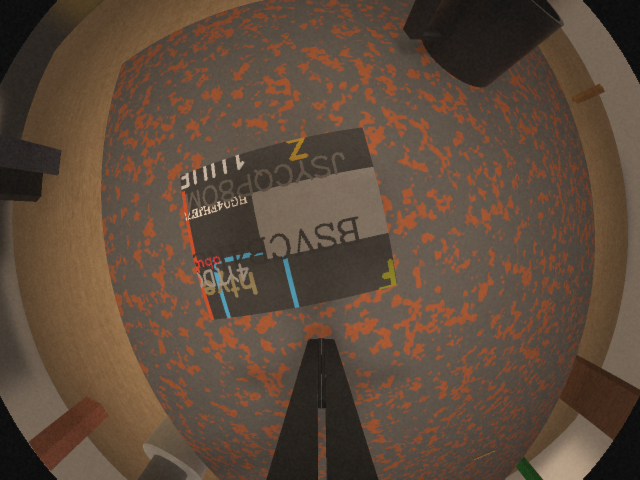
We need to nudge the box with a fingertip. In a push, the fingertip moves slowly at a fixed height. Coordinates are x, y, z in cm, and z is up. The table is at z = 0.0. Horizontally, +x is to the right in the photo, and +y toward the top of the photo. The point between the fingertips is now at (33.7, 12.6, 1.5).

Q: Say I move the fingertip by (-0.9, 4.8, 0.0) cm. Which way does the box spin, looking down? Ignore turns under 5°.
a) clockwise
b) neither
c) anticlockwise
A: b
